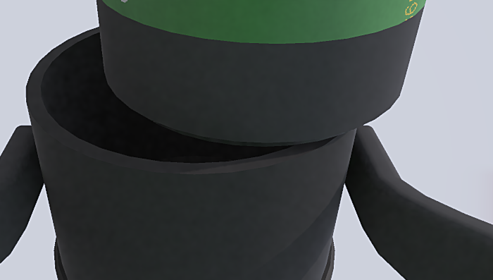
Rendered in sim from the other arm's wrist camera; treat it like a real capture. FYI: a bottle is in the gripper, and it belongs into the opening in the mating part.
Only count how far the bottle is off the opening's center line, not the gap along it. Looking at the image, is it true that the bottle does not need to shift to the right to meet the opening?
Yes
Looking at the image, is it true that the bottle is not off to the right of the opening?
No
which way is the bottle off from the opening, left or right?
right
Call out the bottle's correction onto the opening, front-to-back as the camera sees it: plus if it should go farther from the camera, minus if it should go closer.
-1.1 mm
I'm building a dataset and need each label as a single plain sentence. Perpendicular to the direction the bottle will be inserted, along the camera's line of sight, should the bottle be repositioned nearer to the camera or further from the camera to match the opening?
It should be repositioned nearer to the camera.
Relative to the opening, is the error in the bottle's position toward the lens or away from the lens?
Away from the lens
